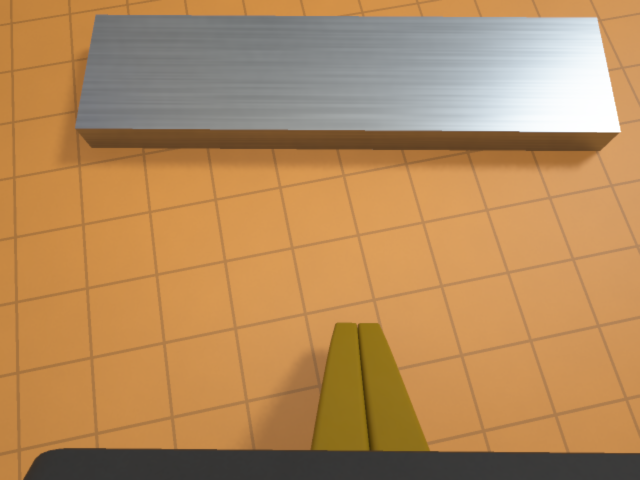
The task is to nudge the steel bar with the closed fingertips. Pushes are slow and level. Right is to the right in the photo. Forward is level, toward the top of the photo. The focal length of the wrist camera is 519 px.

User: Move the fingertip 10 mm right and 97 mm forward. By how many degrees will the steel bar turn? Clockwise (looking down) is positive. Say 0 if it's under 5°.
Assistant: -21
